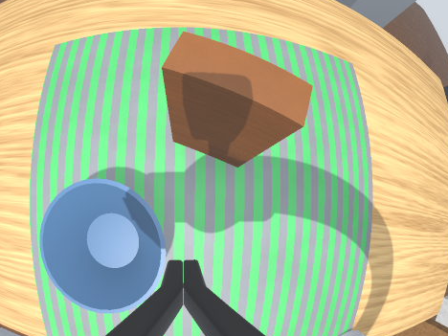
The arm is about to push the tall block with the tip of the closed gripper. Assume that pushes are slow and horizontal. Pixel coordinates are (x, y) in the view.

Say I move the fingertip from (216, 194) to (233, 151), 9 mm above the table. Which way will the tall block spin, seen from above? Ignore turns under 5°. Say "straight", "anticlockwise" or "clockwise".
anticlockwise
